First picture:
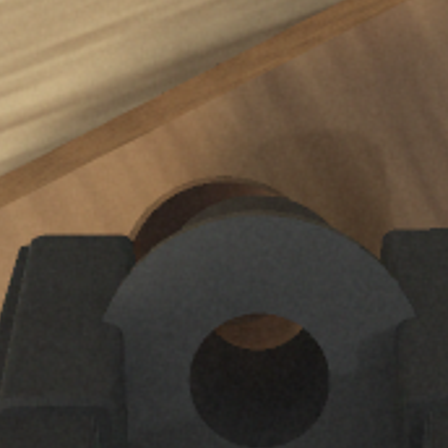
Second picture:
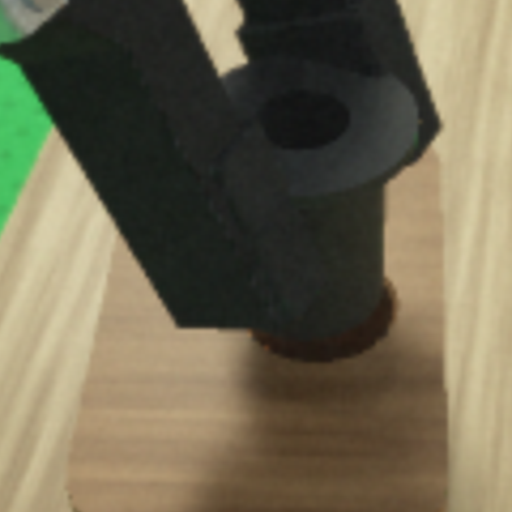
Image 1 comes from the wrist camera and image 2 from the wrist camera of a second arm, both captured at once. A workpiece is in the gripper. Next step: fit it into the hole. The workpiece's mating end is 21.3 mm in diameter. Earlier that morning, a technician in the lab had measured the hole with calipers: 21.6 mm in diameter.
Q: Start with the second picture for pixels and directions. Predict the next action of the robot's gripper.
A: Shift the workpiece 0.0017 m right and 0.0032 m away from the camera. Then guide it straight in.
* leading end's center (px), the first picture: [257, 294]
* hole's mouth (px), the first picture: [223, 279]
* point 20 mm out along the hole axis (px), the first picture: [219, 331]
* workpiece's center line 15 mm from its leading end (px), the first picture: [258, 336]
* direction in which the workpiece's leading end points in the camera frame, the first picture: [0.05, -0.20, 0.98]
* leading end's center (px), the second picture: [306, 285]
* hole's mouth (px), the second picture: [318, 304]
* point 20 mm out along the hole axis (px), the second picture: [316, 198]
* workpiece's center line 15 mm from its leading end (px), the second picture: [303, 202]
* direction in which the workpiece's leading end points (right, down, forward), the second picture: [0.08, 0.64, 0.77]
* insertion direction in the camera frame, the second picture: [0.07, 0.64, 0.76]
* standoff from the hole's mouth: 0.0070 m
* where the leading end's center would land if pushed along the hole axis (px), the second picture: [307, 320]
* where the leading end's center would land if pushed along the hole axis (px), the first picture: [256, 278]
